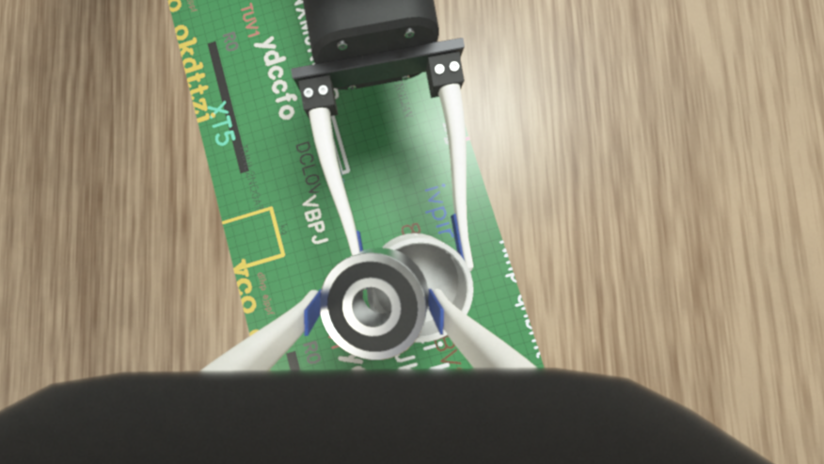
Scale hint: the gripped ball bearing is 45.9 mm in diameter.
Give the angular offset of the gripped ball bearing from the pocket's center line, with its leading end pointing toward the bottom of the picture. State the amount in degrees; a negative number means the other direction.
0

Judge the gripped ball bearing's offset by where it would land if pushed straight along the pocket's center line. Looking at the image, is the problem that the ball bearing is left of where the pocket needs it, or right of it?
It's left of it.

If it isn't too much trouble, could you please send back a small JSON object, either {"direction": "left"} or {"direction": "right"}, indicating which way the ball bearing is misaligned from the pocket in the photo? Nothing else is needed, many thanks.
{"direction": "left"}

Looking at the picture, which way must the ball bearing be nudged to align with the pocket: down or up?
Up

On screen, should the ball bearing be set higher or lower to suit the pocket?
higher

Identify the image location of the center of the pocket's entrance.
(420, 290)

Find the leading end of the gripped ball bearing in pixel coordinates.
(380, 295)

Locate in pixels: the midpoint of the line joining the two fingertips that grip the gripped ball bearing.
(375, 299)

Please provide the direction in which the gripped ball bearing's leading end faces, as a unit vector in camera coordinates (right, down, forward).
[0.18, -0.09, 0.98]

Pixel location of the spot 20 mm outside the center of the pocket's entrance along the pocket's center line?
(425, 301)

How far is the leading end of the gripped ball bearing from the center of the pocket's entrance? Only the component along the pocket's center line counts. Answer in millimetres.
6 mm

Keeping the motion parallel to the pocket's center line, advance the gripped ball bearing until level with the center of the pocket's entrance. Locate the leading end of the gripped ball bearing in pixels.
(380, 292)

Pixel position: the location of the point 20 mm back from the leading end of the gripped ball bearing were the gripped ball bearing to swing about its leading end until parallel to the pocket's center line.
(380, 307)
